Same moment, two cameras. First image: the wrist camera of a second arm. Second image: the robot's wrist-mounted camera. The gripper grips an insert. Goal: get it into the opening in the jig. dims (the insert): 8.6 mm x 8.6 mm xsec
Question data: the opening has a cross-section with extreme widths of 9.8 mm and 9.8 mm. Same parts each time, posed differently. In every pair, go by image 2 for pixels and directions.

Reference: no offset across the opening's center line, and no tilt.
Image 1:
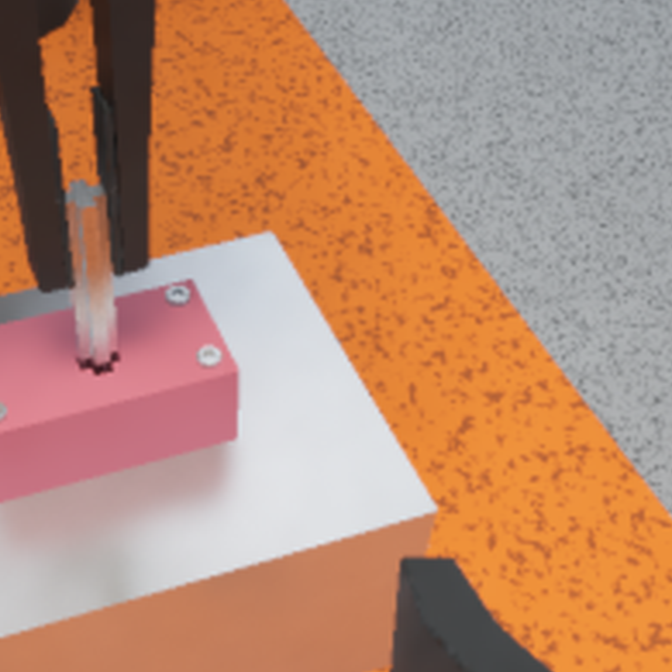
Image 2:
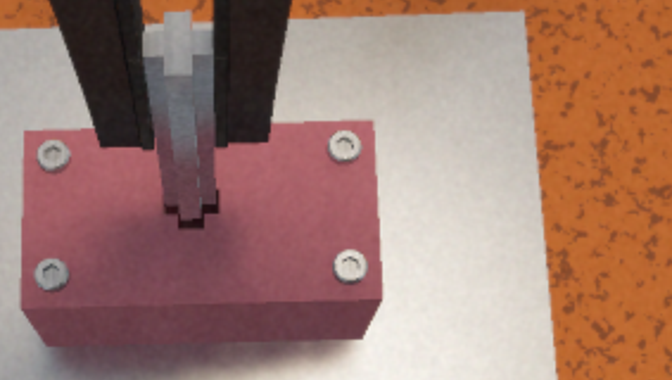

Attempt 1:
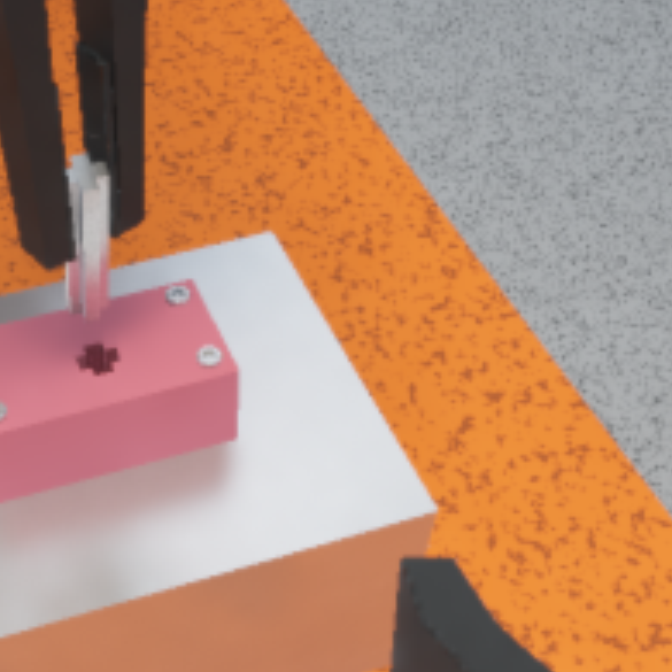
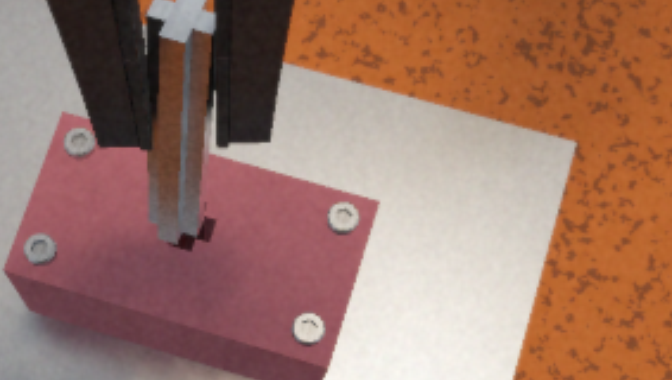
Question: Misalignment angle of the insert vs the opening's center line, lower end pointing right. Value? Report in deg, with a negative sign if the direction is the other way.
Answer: -5
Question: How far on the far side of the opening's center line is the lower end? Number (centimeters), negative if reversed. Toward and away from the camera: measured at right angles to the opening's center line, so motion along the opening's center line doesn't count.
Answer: -0.46

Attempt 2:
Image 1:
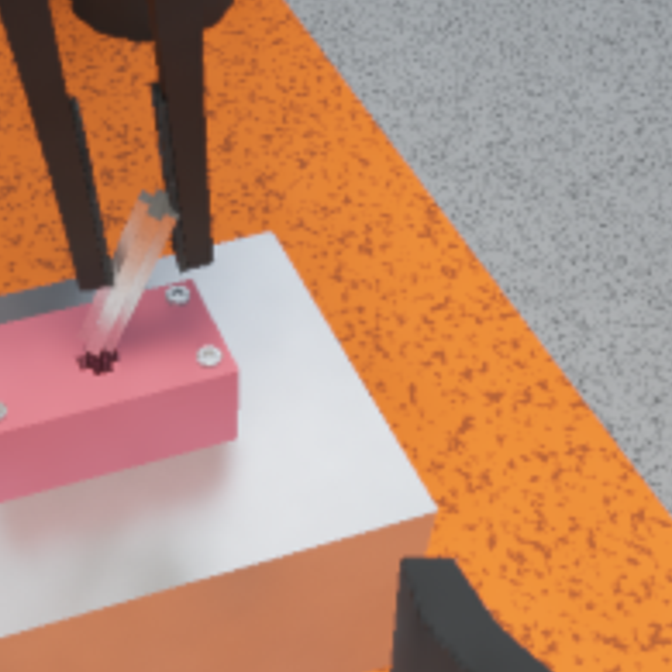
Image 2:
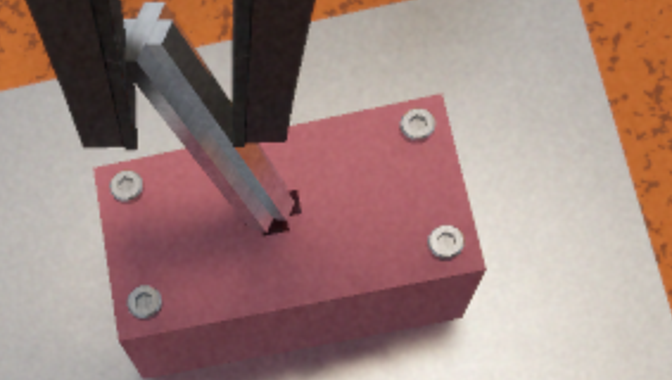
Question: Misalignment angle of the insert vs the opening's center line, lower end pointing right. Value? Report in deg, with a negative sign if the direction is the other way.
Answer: +20
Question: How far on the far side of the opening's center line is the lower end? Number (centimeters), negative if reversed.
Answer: -0.20

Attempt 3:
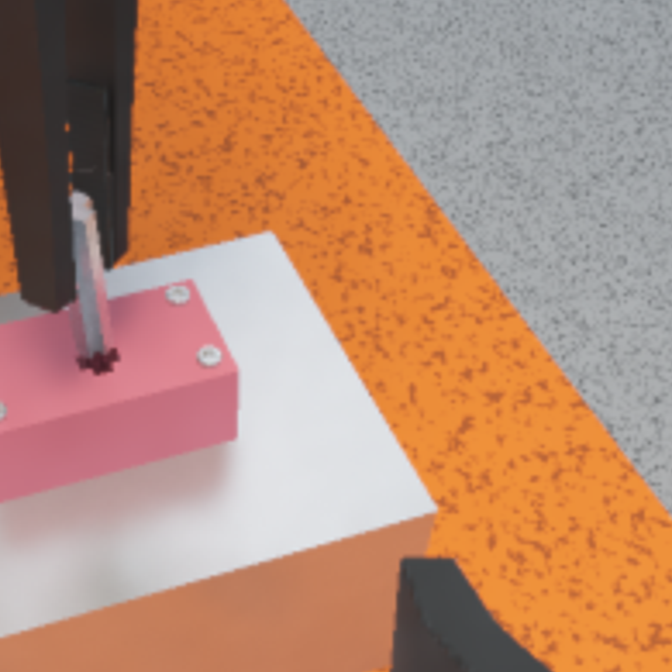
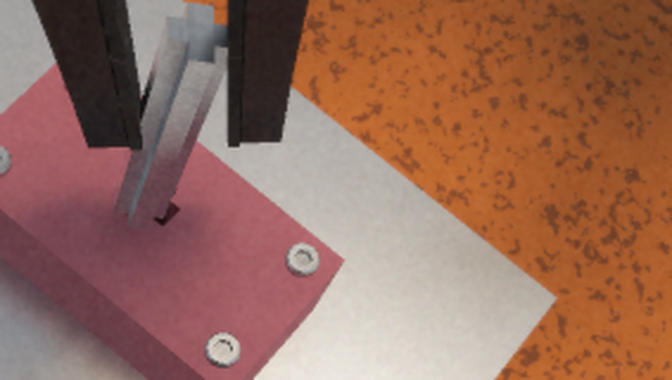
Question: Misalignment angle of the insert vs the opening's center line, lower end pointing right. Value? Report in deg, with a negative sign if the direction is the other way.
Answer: -8
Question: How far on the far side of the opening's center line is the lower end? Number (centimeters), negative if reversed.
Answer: -0.26

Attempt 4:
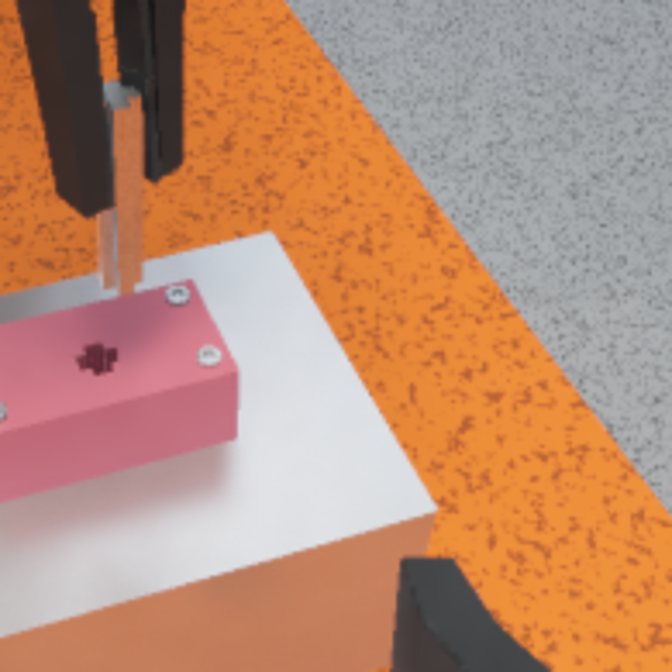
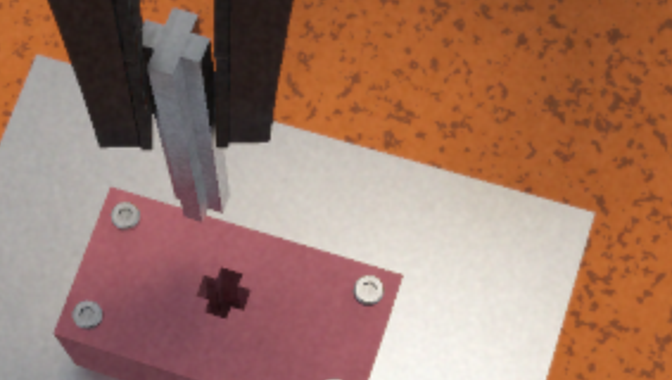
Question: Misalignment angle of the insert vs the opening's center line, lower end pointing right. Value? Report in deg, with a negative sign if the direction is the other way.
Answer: +2
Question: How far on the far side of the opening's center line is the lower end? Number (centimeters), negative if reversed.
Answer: +0.77

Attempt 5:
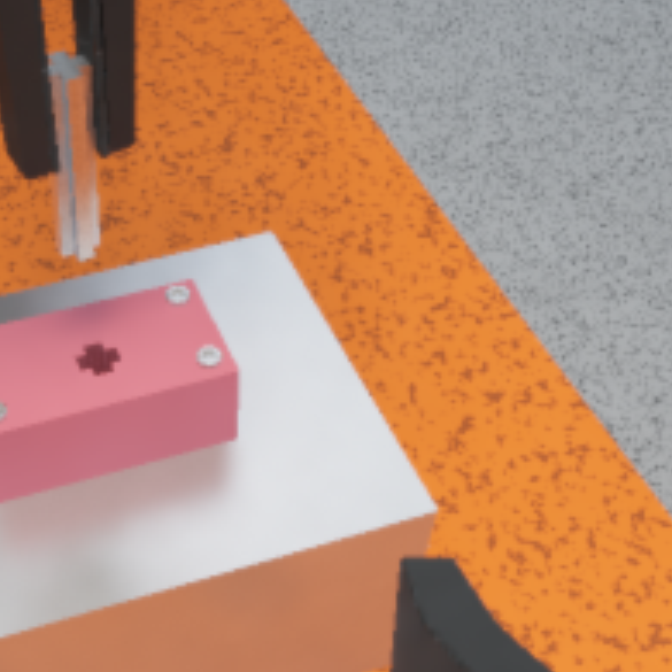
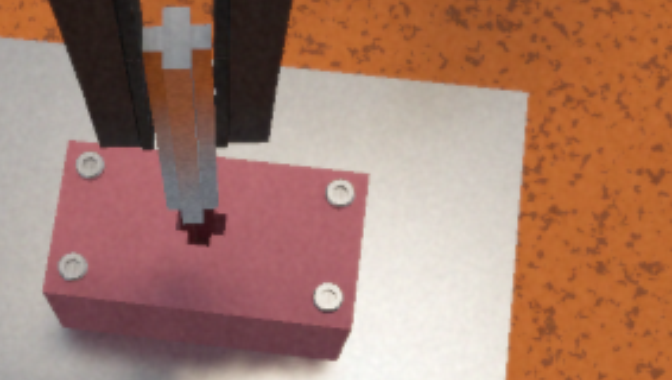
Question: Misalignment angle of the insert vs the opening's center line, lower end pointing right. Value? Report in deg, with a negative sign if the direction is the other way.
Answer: +1
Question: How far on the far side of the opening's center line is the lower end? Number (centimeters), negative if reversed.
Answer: -0.75
